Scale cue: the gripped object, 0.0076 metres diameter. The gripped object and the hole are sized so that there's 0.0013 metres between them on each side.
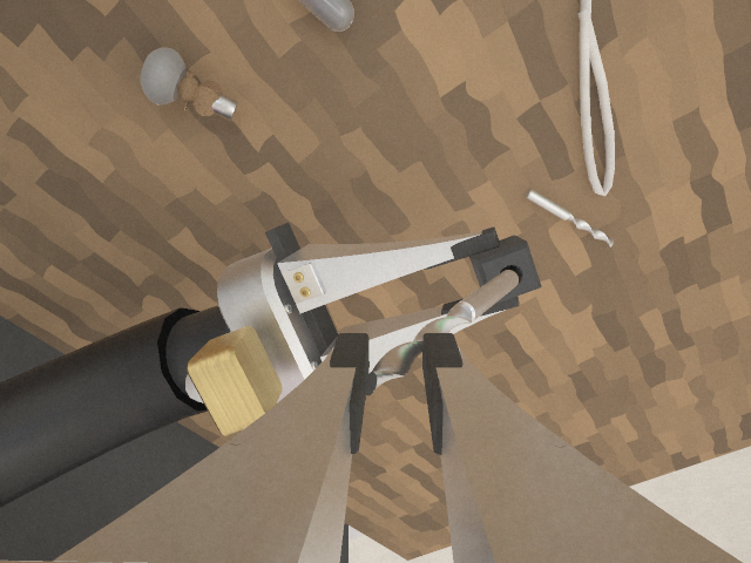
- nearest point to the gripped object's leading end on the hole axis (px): (529, 293)
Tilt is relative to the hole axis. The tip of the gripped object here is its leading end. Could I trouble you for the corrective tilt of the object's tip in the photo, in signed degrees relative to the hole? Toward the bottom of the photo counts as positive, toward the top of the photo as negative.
+5°
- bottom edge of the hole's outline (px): (510, 287)
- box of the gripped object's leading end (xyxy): [502, 271, 517, 286]
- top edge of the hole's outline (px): (511, 265)
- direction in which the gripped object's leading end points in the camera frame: [0.58, -0.28, 0.76]
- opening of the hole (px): (510, 276)
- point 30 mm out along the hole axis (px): (530, 294)
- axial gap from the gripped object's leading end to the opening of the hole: 28.4 mm
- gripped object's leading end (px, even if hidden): (509, 278)
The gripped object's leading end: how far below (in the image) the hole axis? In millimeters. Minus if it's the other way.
-5.7
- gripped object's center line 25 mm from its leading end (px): (483, 298)
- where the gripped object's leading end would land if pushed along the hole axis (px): (494, 263)
